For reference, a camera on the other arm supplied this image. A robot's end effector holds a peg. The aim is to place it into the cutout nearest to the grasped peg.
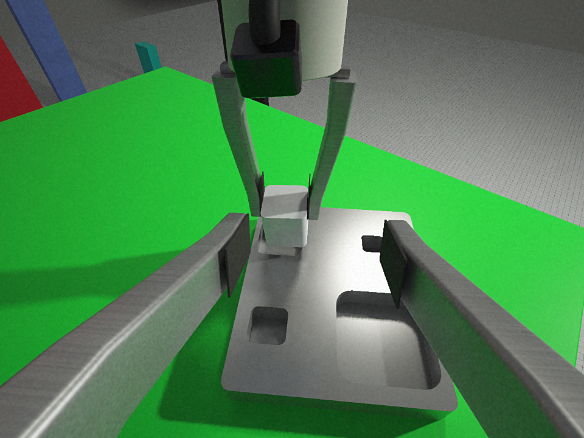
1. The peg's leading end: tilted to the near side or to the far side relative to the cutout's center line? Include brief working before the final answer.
If it were straight, the peg would be seen about 42° from end-on
It's seen about 37° from end-on
Its rear end leans 42 - 37 = 5° to the near side, so its leading end points to the far side
=> Far side

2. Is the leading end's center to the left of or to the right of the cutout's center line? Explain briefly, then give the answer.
Leading end at (287, 230), cutout at (280, 237)
Gap along the axis ≈ 13.6 mm
Pushed straight in, it lands at (287, 238)
Its miss has a component of 7.1 px right
Scale that way ≈ 0.93 px/mm
Offset = 7.1 / 0.93 = 7.6 mm
=> Right

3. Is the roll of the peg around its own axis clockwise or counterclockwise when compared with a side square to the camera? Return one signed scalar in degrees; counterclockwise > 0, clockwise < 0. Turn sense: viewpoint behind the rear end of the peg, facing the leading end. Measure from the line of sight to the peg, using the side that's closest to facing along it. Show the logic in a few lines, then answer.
Across its leading end, its midline runs from (268, 229) to (307, 230)
Square to the camera, that would run from (267, 232) to (307, 228)
So it's rolled about 10° clockwise
=> -10

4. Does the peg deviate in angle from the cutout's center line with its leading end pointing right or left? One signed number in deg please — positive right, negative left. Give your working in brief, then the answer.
Leading end at (287, 230)
30 mm back along its center line: (285, 211)
If it were straight, that would be at (287, 209)
The difference has a component of 1.7 px left
At about 1.03 px/mm, that's 1.7 / 1.03 = 1.7 mm
Its rear end leans asin(1.7 / 30) = 3° that way, so its leading end points right
=> 3

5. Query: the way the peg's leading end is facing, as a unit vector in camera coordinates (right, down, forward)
[0.05, 0.63, 0.77]

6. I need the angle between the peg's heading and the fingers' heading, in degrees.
12
